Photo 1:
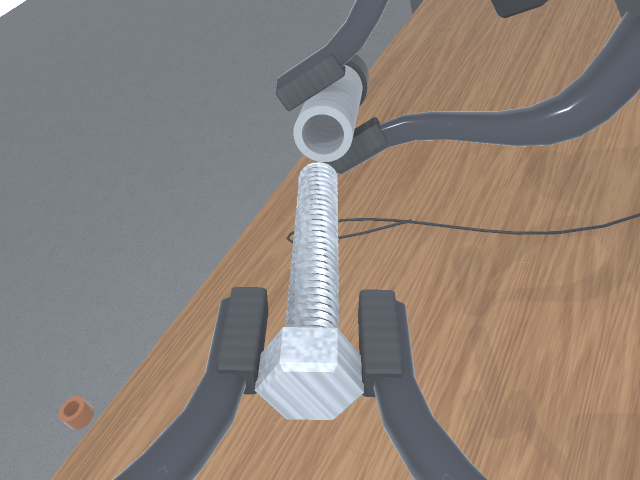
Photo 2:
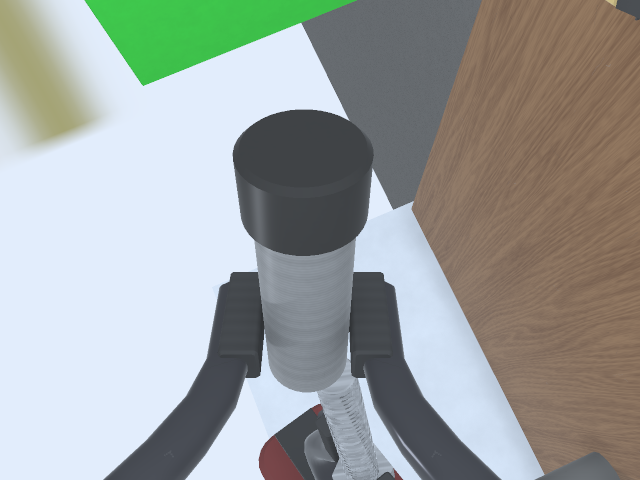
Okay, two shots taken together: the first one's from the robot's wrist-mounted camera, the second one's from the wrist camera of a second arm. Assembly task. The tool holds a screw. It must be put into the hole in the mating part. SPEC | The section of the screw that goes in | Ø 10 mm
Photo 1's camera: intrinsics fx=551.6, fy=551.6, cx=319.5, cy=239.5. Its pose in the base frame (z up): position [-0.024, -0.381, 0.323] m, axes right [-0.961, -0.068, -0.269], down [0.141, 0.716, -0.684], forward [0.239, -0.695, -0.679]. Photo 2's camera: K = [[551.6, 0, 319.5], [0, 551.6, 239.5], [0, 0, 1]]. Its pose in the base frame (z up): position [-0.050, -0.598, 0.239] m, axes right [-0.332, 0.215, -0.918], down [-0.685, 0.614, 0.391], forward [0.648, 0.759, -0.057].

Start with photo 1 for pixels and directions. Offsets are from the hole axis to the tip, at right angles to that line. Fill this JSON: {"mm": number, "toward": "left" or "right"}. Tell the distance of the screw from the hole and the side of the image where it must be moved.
{"mm": 2.2, "toward": "left"}
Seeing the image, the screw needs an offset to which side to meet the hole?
The left
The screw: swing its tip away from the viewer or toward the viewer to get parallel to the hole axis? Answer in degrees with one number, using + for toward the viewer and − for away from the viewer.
-6
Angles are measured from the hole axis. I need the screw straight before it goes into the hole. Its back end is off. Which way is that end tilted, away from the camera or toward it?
Away from the camera.
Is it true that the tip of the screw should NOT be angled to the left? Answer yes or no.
yes
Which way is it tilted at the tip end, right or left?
left
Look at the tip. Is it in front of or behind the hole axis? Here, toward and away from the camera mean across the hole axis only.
Behind
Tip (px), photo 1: [318, 177]
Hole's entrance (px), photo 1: [322, 134]
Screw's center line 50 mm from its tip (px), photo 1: [311, 334]
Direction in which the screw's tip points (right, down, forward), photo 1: [0.02, -0.65, 0.76]
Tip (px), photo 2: [334, 373]
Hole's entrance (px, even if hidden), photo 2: [307, 356]
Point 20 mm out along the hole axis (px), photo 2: [308, 404]
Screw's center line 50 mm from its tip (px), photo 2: [360, 464]
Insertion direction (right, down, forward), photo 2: [0.01, -0.69, -0.73]
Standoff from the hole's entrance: 12.1 mm
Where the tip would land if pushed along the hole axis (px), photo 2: [335, 342]
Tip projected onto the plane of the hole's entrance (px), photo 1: [324, 157]
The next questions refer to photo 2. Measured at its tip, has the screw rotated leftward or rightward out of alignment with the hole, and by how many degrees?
Leftward, 10°
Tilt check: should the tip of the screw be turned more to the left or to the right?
right
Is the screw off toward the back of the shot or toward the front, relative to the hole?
Toward the back
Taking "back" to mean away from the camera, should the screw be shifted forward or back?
forward
